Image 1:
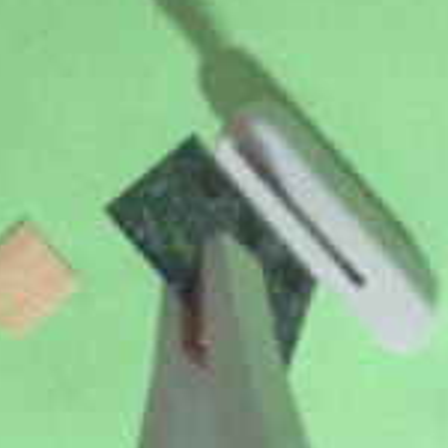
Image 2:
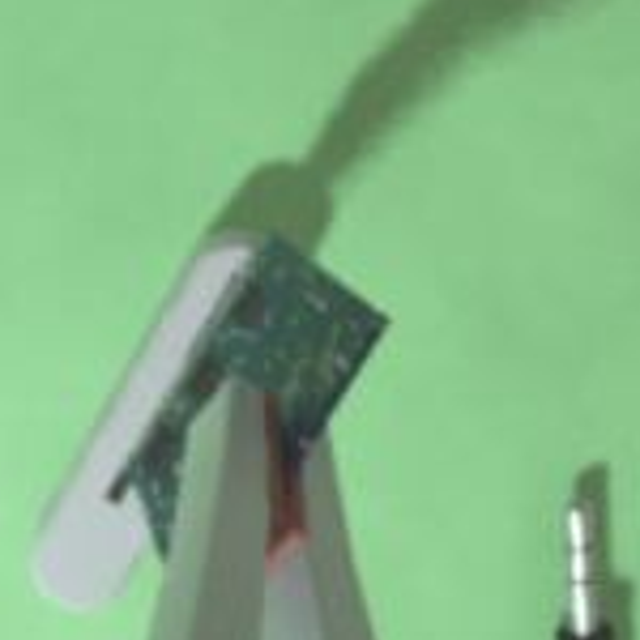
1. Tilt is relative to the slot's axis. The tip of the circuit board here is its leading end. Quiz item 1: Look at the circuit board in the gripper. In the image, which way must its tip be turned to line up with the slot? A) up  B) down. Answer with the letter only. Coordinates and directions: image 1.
A
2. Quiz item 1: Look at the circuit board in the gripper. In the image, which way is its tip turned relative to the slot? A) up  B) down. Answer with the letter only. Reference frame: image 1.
B
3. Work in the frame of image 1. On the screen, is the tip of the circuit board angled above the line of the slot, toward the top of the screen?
No
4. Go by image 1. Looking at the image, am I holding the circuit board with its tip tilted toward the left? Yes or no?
Yes
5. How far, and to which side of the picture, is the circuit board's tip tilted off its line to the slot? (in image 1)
6° to the left
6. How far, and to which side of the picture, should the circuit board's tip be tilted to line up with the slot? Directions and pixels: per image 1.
6° to the right
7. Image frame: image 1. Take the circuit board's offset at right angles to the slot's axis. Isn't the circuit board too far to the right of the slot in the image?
No
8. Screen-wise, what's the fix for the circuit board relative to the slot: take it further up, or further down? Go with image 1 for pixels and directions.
Take it further down on the screen.
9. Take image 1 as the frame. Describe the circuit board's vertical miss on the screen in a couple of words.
Too far up
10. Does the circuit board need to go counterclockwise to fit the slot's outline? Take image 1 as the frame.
Yes
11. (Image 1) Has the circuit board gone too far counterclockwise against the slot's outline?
No
